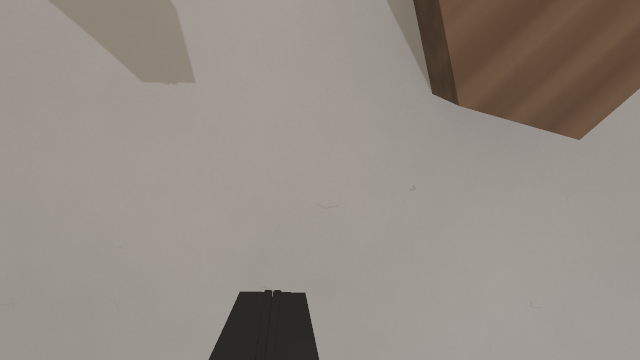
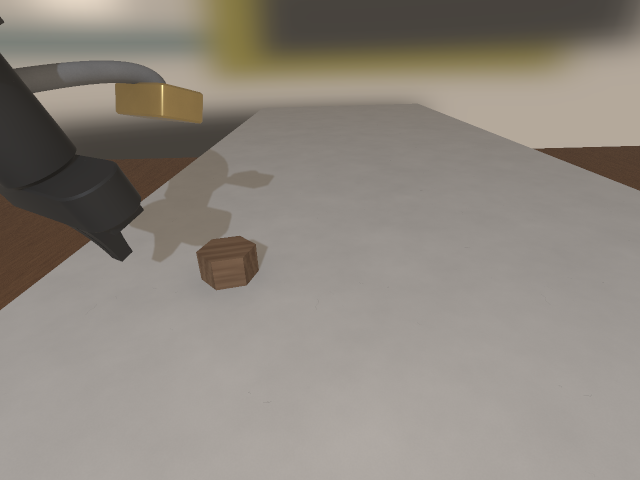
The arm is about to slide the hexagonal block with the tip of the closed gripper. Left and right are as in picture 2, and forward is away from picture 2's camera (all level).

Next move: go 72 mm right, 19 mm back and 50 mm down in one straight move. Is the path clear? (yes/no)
no
